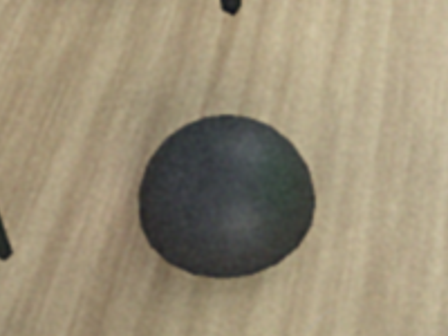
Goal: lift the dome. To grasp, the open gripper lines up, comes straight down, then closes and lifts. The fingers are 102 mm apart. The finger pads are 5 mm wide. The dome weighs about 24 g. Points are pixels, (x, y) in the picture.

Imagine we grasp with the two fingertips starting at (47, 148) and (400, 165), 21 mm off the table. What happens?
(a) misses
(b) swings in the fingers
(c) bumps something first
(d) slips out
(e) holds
d
